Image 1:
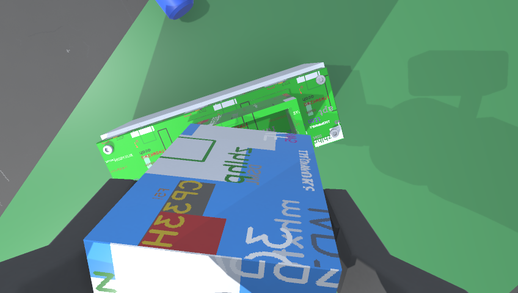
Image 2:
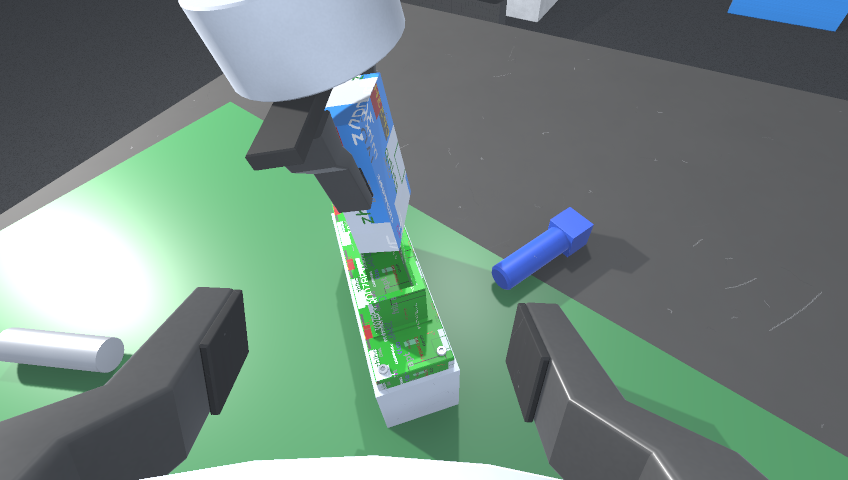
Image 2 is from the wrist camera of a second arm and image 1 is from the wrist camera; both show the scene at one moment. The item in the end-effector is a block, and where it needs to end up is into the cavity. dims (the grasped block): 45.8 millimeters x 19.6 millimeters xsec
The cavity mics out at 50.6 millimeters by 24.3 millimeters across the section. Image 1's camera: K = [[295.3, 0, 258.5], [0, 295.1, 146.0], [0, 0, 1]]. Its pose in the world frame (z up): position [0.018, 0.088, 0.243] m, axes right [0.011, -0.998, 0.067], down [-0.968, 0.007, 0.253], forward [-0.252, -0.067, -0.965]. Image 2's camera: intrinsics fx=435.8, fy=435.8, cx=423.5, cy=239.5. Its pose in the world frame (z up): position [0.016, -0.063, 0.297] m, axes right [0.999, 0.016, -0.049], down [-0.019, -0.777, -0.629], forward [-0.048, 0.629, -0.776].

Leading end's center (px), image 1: [248, 152]
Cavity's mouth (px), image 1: [248, 147]
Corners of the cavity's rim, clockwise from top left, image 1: [190, 140], [291, 107], [304, 153], [208, 185]
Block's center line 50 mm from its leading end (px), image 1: [225, 237]
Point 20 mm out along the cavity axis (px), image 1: [250, 159]
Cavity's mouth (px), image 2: [383, 254]
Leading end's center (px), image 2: [387, 220]
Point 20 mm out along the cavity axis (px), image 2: [378, 231]
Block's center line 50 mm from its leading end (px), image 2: [358, 133]
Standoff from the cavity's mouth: 27.3 mm
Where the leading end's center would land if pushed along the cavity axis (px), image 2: [392, 253]
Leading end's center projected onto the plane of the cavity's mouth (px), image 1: [246, 137]

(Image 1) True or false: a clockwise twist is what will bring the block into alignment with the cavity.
False

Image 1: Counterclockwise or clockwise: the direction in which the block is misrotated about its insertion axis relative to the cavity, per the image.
clockwise

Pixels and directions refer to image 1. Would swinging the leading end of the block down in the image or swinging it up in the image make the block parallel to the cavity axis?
Down

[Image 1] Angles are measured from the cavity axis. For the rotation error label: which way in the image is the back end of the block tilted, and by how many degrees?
Left, 8°

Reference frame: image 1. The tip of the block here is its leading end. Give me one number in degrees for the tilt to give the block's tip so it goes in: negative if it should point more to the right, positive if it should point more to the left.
+8°

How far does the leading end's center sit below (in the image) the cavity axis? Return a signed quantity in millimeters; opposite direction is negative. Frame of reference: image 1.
-5.1
